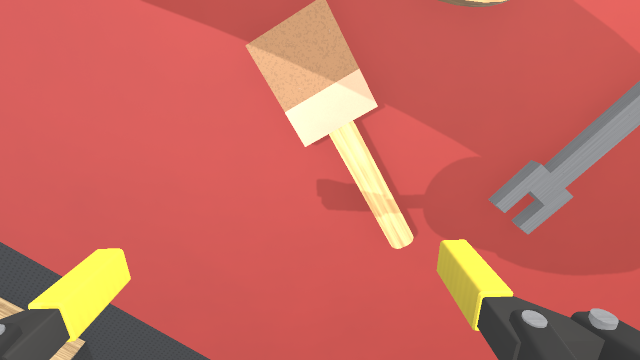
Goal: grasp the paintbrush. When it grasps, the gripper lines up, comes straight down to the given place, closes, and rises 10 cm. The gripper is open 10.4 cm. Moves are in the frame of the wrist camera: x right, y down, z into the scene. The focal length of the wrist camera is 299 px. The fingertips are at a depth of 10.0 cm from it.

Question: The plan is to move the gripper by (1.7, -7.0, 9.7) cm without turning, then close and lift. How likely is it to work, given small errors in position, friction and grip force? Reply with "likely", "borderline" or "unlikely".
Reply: likely

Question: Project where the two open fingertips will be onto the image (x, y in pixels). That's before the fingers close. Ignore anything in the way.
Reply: (249, 116) and (406, 112)

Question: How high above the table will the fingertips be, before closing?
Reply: 0.7 cm

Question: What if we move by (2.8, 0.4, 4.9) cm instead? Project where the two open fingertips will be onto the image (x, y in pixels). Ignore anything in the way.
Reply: (247, 245) and (455, 240)

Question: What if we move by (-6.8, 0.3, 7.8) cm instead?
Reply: (97, 232) and (272, 227)

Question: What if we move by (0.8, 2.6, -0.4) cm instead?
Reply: (147, 346) and (468, 337)

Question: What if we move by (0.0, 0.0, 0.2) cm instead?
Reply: (130, 262) and (436, 255)

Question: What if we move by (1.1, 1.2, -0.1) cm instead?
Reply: (158, 301) and (471, 293)

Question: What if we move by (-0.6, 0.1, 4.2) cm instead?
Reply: (171, 241) and (389, 235)

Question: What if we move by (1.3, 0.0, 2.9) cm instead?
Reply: (202, 245) and (442, 239)

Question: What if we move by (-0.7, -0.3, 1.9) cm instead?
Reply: (140, 243) and (401, 236)
